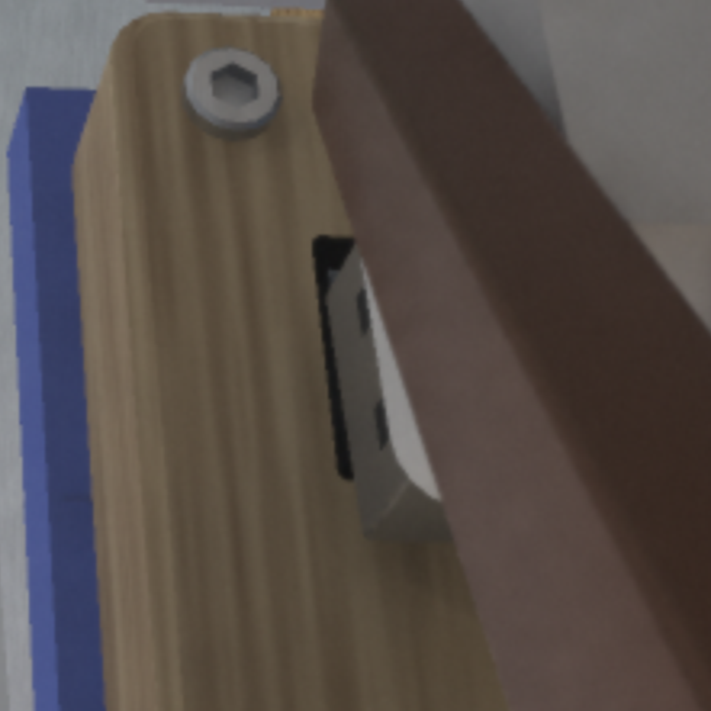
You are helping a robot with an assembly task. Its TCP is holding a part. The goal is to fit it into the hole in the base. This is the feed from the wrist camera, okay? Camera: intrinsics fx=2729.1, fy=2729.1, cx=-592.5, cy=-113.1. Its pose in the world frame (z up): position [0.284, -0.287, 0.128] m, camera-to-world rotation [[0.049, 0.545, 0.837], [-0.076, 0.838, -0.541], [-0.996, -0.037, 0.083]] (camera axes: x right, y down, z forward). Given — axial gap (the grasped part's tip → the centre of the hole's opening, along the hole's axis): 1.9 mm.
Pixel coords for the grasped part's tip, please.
[393, 416]

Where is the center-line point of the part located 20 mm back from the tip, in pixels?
[521, 221]

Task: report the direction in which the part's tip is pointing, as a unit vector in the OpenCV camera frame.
[0.05, 0.54, 0.84]

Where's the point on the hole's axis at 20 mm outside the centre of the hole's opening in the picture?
[499, 160]

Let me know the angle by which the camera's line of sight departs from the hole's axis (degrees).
28

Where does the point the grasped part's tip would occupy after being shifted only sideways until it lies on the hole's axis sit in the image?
[387, 341]

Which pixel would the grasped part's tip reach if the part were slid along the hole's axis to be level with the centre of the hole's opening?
[382, 431]

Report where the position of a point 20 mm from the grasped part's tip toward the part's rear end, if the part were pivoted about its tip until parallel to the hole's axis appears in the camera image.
[521, 221]

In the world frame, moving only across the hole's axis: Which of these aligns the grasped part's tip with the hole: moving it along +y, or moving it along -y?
-y

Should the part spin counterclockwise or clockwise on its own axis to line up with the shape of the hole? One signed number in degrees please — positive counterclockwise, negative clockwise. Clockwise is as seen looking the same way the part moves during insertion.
-2

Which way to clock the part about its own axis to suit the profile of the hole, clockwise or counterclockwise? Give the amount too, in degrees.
2° clockwise

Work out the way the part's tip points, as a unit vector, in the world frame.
[1.00, 0.00, 0.00]

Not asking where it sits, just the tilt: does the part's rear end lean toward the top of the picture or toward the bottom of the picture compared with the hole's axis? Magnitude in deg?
0°

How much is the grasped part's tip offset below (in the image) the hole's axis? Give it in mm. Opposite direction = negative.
3.7

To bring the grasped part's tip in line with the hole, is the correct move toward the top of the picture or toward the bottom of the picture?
up

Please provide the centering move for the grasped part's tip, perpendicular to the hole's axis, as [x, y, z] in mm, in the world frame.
[0.0, -3.7, -0.2]

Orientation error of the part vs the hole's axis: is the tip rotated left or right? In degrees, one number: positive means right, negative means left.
0
